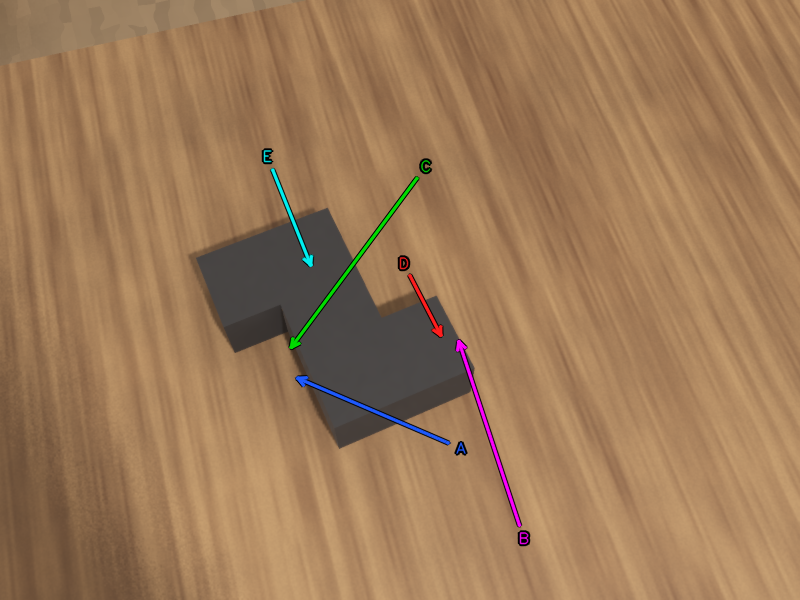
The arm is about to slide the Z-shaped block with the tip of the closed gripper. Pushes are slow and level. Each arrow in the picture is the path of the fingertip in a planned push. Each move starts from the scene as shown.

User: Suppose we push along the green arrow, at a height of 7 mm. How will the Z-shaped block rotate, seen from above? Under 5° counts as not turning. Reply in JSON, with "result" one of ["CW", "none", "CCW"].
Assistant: {"result": "CCW"}

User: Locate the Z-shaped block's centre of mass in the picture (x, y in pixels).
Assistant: (333, 325)

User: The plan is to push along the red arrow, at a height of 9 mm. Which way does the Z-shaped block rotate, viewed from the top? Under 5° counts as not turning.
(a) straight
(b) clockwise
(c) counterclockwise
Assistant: b

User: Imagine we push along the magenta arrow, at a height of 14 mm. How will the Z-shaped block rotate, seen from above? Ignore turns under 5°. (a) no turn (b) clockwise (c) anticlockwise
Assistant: c
